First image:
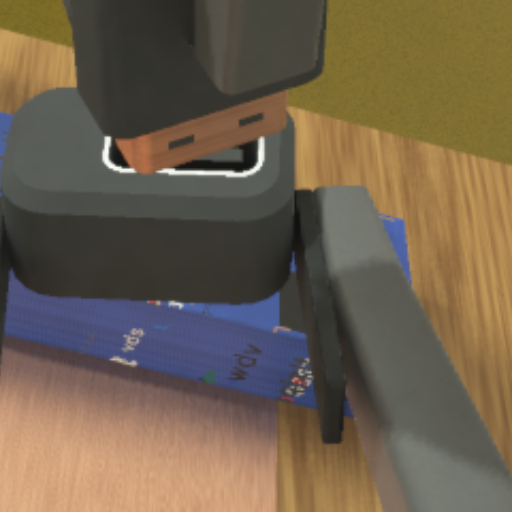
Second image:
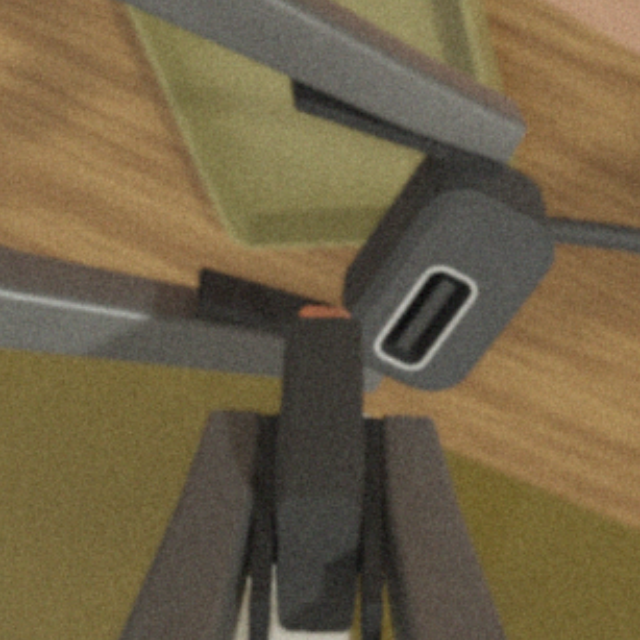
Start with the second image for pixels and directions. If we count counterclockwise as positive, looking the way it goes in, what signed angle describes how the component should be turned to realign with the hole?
-28°
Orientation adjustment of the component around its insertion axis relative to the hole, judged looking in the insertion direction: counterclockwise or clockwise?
clockwise
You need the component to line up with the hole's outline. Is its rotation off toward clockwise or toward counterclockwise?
It's off toward counterclockwise.
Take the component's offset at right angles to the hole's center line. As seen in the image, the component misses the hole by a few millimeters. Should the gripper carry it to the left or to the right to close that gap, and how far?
To the right, 15 mm
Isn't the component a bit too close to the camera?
Yes
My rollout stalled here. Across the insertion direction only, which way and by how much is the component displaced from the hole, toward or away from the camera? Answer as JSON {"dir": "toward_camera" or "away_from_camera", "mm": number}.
{"dir": "toward_camera", "mm": 5}
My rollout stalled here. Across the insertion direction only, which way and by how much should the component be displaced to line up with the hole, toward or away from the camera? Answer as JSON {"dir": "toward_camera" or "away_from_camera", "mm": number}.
{"dir": "away_from_camera", "mm": 5}
